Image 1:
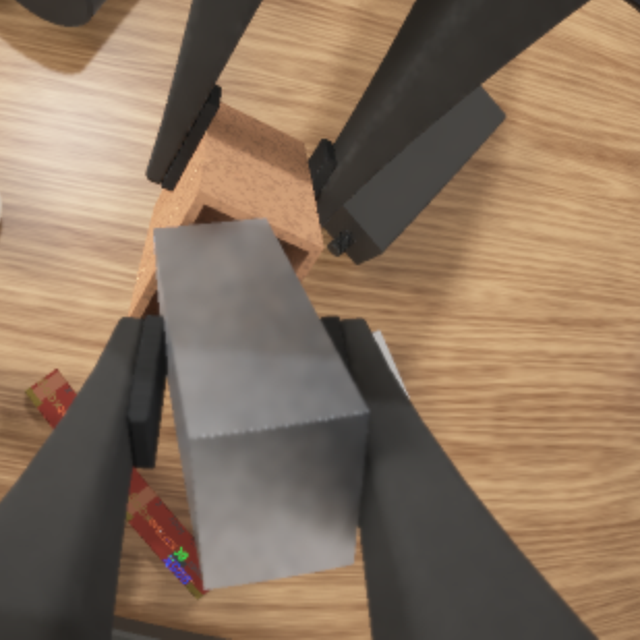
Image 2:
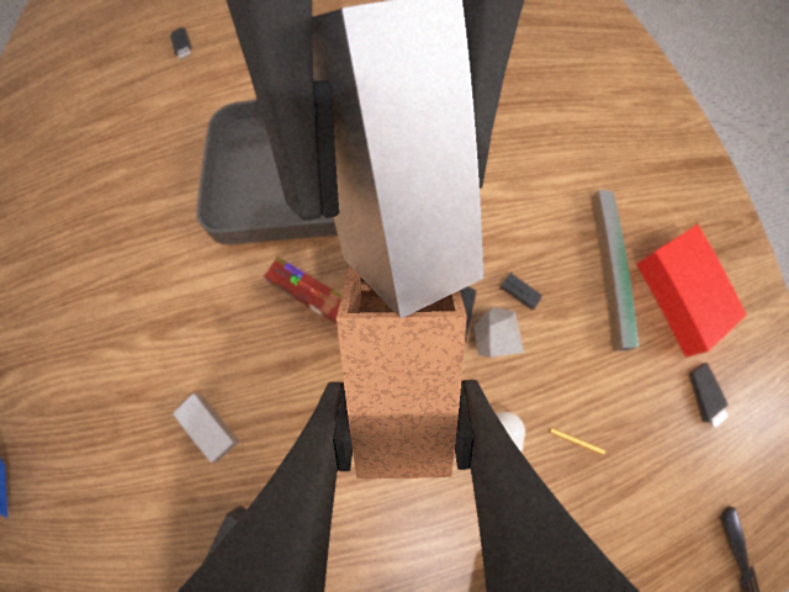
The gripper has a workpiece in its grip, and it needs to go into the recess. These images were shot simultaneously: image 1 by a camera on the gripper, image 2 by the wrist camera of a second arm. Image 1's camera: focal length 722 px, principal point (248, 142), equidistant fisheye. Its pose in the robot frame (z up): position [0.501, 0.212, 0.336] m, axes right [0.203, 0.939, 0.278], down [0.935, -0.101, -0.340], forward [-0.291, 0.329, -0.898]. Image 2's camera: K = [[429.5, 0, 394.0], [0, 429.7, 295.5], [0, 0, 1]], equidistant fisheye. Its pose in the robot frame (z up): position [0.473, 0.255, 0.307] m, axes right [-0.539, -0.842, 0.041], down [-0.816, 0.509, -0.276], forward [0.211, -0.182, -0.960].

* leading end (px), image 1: (213, 291)
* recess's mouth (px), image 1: (221, 288)
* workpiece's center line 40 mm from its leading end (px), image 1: (278, 503)
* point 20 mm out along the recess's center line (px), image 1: (216, 383)
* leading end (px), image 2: (408, 267)
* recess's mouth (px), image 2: (400, 279)
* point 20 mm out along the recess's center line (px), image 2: (398, 161)
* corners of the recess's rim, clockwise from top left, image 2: (358, 255), (442, 253), (455, 311), (347, 313)
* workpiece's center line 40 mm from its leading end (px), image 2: (366, 14)
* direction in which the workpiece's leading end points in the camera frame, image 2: [0.15, 0.78, 0.60]
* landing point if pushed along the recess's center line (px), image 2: (409, 280)
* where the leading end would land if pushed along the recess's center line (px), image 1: (213, 282)
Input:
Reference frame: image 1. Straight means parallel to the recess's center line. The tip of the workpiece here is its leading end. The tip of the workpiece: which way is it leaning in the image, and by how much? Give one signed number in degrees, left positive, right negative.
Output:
10.2°
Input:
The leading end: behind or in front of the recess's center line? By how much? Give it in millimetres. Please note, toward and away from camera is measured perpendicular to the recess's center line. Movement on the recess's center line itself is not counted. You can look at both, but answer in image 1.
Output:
in front, 0.9 mm
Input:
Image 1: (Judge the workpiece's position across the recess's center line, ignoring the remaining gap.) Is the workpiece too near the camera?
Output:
Yes
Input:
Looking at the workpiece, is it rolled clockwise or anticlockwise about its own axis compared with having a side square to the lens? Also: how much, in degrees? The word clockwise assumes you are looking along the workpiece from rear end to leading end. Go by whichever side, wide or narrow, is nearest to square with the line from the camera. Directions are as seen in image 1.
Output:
clockwise, 11.7°
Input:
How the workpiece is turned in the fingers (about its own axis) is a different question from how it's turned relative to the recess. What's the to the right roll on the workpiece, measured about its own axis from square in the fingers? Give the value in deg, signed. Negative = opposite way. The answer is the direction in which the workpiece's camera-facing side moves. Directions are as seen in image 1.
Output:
-1.7
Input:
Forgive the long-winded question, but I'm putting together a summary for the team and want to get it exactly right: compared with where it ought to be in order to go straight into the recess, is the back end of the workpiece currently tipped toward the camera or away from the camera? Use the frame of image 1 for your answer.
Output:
Toward
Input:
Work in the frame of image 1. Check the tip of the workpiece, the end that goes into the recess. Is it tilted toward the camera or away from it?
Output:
Away from it
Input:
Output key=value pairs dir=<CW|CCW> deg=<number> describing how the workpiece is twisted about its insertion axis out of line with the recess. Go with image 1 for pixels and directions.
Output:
dir=CCW deg=28.5
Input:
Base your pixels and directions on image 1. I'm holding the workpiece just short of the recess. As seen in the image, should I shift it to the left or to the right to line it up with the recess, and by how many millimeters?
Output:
To the right, 1.1 mm
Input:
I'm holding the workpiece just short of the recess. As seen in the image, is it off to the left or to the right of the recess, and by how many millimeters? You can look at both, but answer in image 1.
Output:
To the left, 1.1 mm
